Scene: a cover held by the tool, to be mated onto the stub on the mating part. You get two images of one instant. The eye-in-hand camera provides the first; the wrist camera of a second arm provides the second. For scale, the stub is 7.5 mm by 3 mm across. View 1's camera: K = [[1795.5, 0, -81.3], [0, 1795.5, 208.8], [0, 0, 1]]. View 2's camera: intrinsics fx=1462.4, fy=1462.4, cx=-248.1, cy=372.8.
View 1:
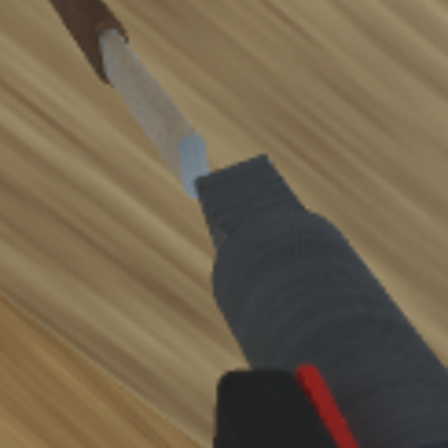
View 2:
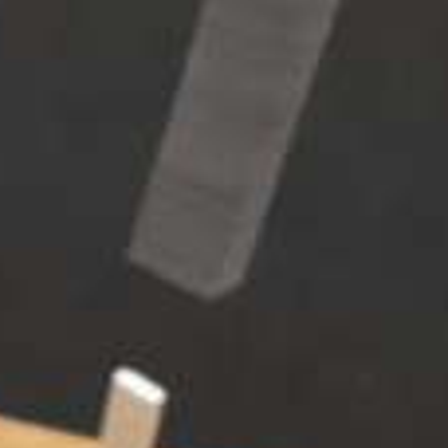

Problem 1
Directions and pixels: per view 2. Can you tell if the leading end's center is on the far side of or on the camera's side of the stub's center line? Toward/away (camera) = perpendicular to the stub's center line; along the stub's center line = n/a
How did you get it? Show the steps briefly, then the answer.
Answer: View 2: leading end at [183, 270], stub at [139, 385]
View 1: leading end at [245, 218], stub at [194, 166]
Let g be the gap along the axis, d the offset away from view 2's camera, and s the offset to the right in view 2
s ≈ 2.0 mm
In view 2 it looks 15.3 mm out along the axis: 0.86 g + 0.51 d = 15.3
In view 1 it looks 1.1 mm across the axis (right is positive): 0.99 d + 0.17 s = 1.1
Solving: g = 17.3 mm, d = 0.8 mm
Final answer: Far side

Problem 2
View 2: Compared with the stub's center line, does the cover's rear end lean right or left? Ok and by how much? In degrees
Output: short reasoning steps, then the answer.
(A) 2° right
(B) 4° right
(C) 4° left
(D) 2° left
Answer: Leading end at [183, 270]
30 mm back along its center line: [256, 46]
If it were straight, that would be at [239, 39]
The difference has a component of 17.4 px right
At about 9.13 px/mm, that's 17.4 / 9.13 = 1.9 mm
Its rear end leans asin(1.9 / 30) = 4° that way, so its leading end points left
Final answer: B

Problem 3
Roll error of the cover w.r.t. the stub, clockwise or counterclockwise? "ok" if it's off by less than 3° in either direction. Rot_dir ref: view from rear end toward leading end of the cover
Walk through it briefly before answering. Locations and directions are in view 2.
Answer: Across its leading end, its midline runs from [142, 249] to [225, 292]
Matched to the stub, that would run from [147, 247] to [220, 294]
So it's rolled about 10° counterclockwise
Final answer: Counterclockwise

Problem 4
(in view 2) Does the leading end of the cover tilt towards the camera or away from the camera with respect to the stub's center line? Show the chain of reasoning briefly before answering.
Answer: If it were straight, the cover would be seen about 64° from end-on
It's seen about 62° from end-on
Its rear end leans 64 - 62 = 2° towards the camera, so its leading end points away from the camera
Final answer: Away

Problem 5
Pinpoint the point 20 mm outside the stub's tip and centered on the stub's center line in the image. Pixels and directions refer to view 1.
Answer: [232, 218]

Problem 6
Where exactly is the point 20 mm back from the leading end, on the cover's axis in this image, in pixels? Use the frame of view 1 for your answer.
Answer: [295, 296]

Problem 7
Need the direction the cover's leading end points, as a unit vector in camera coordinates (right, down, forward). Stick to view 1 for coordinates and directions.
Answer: [-0.06, -0.35, 0.94]

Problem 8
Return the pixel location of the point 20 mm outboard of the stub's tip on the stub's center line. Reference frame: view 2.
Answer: [171, 250]

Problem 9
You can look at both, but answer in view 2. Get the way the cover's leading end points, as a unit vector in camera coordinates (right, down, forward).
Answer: [-0.10, 0.81, 0.58]

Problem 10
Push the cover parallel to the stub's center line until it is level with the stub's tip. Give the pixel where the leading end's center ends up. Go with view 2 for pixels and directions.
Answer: [155, 386]

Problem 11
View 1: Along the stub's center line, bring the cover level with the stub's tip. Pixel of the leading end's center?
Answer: [211, 173]
